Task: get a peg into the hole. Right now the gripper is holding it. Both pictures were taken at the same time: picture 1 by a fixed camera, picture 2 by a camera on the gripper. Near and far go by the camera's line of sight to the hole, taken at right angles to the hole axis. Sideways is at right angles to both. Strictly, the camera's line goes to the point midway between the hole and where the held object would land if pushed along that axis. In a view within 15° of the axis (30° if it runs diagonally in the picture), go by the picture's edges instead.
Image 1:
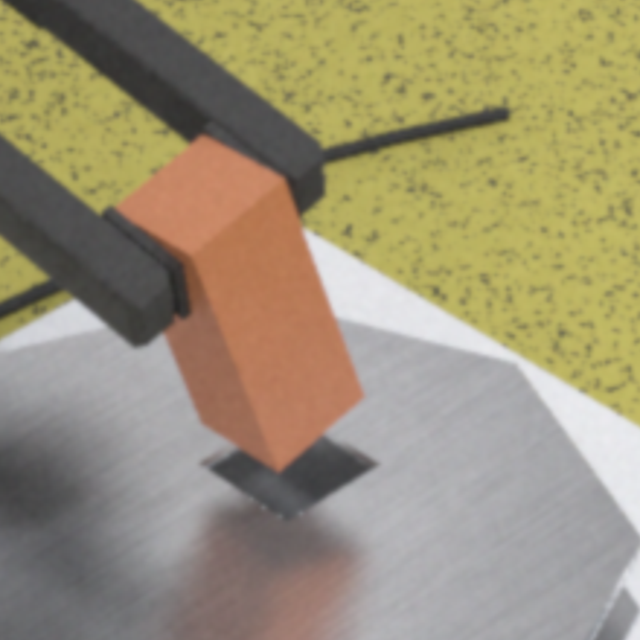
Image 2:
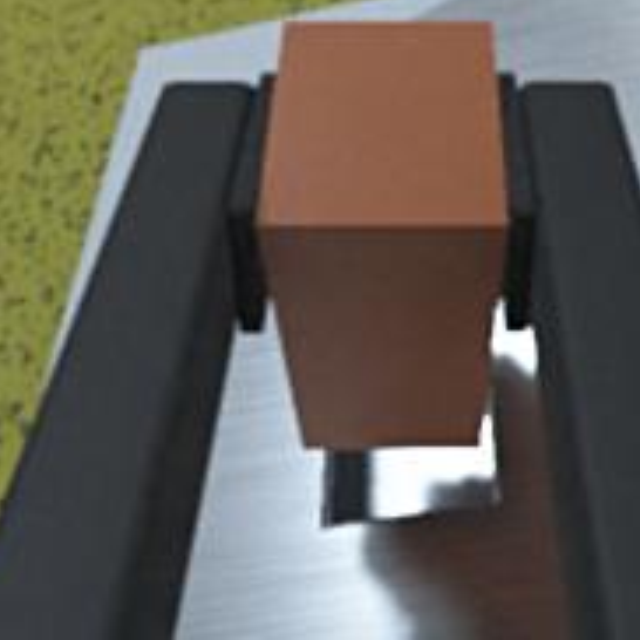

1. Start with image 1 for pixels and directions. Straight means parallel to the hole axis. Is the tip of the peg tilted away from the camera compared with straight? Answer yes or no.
yes
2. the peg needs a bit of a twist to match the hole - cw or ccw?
ccw
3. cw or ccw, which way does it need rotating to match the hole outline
ccw
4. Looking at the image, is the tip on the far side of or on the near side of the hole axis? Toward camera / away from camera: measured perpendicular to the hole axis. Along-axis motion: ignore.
Near side
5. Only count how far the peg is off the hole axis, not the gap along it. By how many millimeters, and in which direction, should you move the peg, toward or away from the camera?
2.2 mm away from the camera
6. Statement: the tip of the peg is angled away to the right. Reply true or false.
true
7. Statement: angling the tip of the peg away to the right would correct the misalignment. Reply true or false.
false
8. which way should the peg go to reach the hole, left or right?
right
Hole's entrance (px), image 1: (289, 463)
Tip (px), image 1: (282, 410)
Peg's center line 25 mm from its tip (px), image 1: (243, 309)
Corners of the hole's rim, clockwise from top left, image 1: (204, 463), (291, 411), (374, 464), (287, 518)
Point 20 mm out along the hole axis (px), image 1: (288, 374)
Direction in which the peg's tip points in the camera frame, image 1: [0.28, 0.67, 0.69]
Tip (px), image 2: (394, 353)
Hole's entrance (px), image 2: (406, 415)
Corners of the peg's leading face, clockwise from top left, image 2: (317, 268), (473, 268), (482, 450), (302, 450)
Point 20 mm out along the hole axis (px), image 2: (362, 338)
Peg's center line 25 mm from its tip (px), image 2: (390, 256)
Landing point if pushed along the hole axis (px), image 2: (423, 404)
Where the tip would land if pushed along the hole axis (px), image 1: (283, 471)
